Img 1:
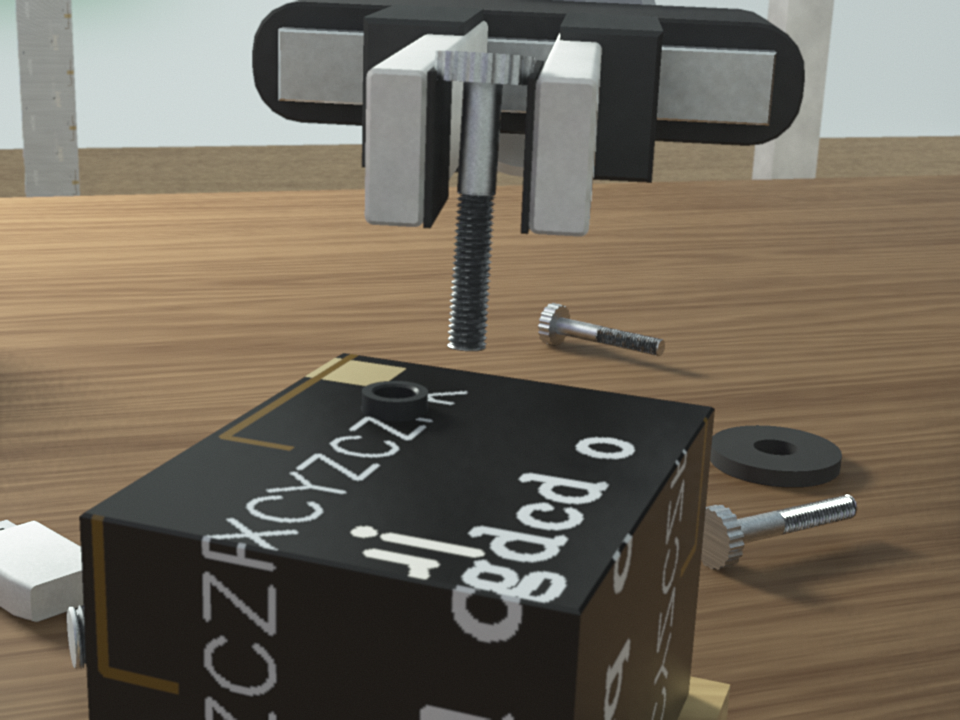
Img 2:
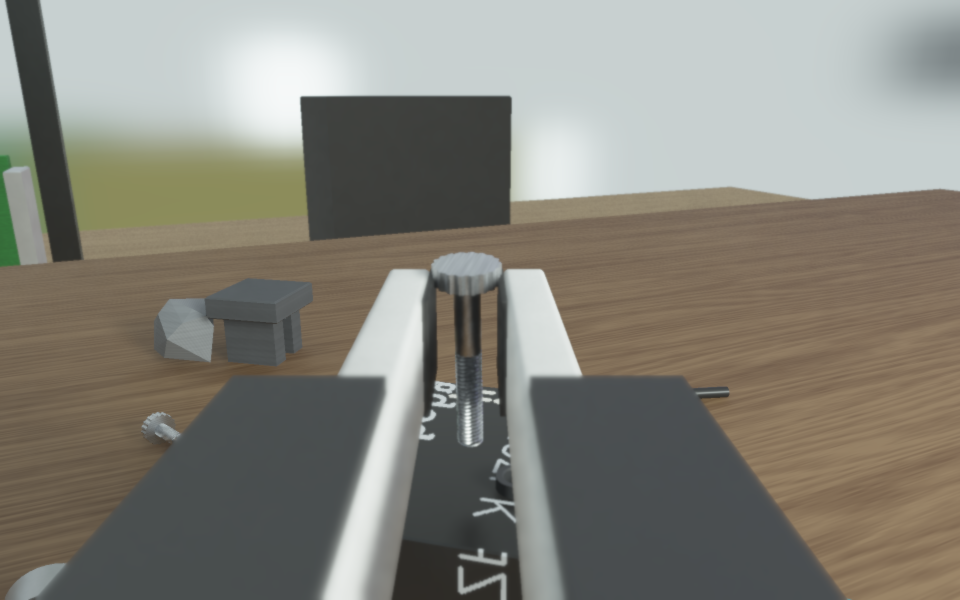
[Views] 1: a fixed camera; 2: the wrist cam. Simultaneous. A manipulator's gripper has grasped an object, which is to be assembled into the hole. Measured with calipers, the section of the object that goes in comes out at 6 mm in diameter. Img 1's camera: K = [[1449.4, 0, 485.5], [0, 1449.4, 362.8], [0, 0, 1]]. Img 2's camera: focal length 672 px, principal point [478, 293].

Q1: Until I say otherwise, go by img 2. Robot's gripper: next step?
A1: Tilt the object's top 7 degrees away from the camera, pivoting on its tip. Move the object 11.0 mm right and 1.4 mm toward the camera. Then guide it straight in.
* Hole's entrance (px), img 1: [395, 391]
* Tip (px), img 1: [466, 348]
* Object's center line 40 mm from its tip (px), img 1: [483, 78]
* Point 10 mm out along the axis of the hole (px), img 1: [396, 328]
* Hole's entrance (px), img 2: [517, 475]
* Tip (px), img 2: [470, 440]
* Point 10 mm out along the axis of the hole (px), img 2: [518, 436]
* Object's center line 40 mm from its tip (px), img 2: [466, 279]
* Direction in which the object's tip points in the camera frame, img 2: [0.01, 0.92, 0.39]
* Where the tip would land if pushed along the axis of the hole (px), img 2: [470, 471]
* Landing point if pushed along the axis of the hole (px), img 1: [464, 399]
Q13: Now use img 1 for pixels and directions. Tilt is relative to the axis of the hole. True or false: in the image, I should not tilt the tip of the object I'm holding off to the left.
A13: True
